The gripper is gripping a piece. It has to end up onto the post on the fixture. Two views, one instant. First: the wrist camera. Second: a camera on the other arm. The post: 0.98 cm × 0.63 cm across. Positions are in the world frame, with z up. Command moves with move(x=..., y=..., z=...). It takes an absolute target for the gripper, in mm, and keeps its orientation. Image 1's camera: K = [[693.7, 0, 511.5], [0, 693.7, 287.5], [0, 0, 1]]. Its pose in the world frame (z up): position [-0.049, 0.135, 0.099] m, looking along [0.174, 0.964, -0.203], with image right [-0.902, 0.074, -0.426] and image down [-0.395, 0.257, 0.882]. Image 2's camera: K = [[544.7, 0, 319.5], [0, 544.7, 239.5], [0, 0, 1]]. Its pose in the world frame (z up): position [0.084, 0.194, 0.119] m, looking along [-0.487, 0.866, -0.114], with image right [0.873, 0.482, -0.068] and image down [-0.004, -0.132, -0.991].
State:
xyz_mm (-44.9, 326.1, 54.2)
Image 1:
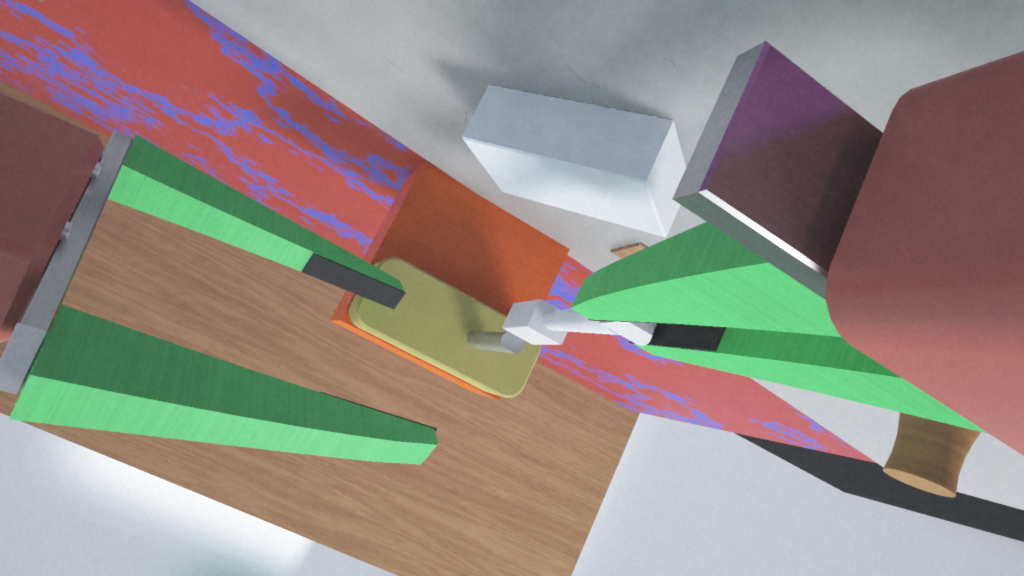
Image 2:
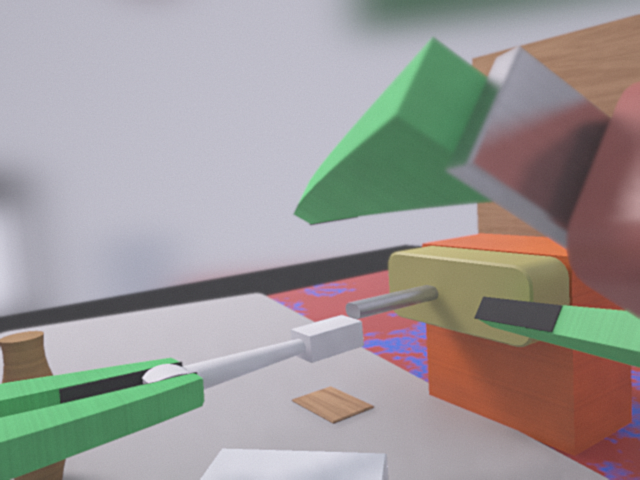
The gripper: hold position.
move(x=-44.9, y=326.1, z=54.2)
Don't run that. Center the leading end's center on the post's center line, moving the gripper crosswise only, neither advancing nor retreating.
move(x=-44.5, y=325.9, z=62.3)
